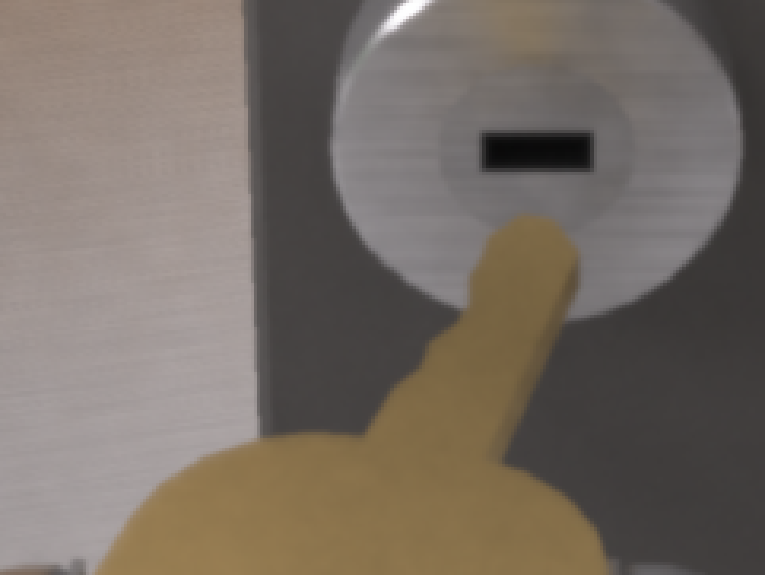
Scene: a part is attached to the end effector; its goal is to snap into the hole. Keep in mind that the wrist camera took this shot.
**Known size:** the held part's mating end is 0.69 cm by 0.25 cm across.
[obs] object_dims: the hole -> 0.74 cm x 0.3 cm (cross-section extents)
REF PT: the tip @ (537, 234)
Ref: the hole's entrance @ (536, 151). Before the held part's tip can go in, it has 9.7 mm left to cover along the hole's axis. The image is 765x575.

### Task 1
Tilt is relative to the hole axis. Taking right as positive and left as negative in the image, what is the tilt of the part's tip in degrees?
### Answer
16°
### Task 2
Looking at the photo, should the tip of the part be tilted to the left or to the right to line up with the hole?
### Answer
To the left.
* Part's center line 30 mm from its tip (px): (384, 546)
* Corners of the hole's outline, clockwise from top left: (480, 131), (593, 131), (592, 171), (480, 171)
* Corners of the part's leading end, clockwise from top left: (521, 213), (553, 219), (553, 254), (521, 249)
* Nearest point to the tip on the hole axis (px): (537, 235)
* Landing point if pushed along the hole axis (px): (536, 150)
